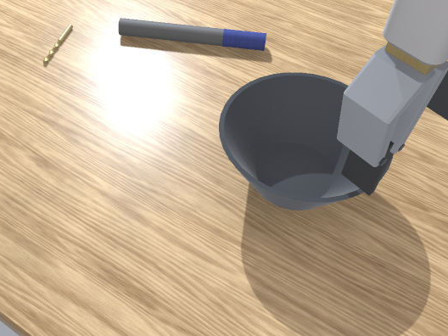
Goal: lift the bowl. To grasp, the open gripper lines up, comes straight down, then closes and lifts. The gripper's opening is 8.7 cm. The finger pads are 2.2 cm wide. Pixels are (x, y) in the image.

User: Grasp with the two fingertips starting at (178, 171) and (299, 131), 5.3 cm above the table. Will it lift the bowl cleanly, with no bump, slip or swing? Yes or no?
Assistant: No
